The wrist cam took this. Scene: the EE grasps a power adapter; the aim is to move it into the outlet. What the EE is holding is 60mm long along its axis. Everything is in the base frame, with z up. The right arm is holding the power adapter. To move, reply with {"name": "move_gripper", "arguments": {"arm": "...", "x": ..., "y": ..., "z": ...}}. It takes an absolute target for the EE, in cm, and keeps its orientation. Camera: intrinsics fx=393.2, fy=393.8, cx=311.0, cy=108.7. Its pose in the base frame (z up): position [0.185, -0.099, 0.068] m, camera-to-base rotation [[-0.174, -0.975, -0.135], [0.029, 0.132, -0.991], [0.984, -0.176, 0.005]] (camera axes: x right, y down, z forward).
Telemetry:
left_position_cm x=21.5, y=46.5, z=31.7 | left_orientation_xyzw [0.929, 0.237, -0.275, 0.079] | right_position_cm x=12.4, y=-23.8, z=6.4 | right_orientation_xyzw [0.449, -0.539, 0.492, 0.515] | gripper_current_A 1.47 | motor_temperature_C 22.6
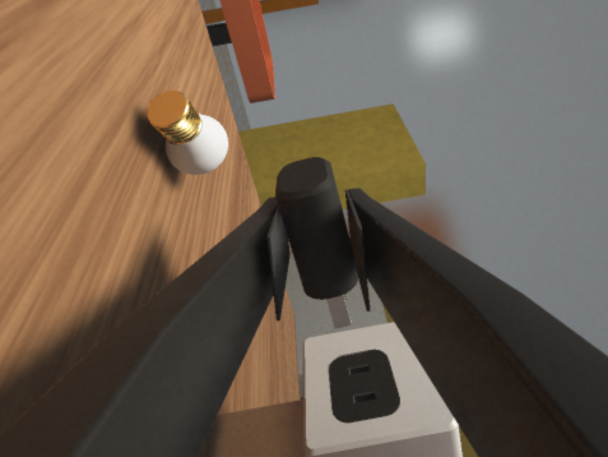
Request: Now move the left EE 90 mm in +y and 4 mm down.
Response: {"name": "move_gripper", "arguments": {"arm": "left", "x": 21.5, "y": 55.5, "z": 31.3}}

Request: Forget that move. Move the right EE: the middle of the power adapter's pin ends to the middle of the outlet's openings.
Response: {"name": "move_gripper", "arguments": {"arm": "right", "x": 9.9, "y": -23.2, "z": 6.7}}

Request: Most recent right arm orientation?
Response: [0.449, -0.539, 0.492, 0.515]
